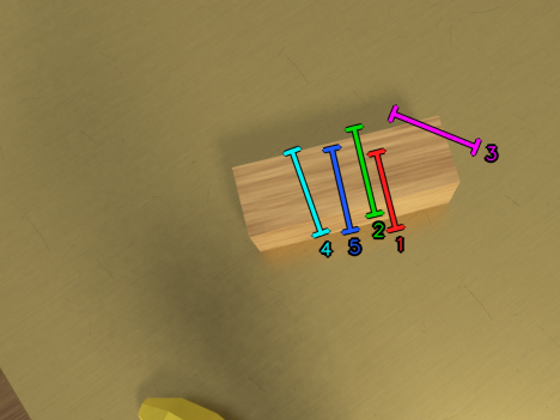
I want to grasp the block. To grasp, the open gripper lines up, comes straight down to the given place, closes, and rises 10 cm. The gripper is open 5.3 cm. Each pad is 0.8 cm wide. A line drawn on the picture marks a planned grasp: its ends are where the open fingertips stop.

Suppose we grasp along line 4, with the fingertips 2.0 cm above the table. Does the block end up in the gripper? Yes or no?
Yes
